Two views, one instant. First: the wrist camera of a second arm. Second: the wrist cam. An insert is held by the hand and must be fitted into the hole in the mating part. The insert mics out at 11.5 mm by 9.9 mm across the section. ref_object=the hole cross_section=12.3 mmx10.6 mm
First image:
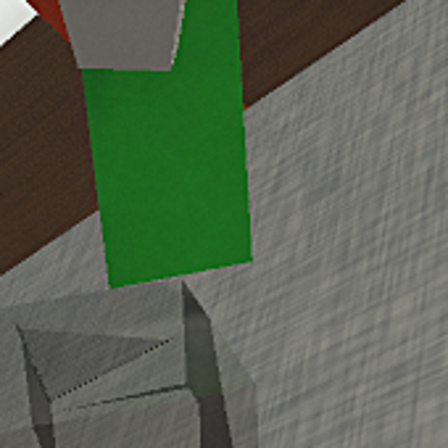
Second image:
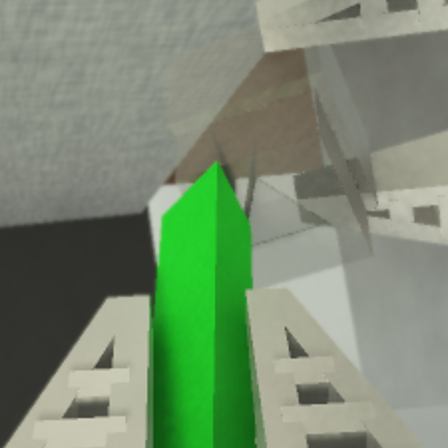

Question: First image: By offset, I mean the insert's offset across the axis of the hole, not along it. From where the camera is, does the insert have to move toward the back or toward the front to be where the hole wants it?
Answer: front
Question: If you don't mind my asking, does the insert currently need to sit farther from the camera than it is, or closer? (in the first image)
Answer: closer
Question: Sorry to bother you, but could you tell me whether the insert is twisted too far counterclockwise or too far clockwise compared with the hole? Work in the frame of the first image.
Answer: Clockwise
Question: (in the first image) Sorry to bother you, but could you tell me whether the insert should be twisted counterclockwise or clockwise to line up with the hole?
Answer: Counterclockwise
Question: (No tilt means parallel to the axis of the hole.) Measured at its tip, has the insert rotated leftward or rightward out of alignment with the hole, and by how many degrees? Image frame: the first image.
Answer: Rightward, 2°
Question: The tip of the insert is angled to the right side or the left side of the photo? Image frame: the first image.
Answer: It is angled to the right side.
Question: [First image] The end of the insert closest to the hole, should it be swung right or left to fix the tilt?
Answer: It should be swung left.
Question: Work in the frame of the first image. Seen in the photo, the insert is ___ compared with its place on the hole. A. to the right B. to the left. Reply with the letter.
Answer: A
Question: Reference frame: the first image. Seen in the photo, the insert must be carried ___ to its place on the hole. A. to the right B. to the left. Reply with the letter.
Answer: B
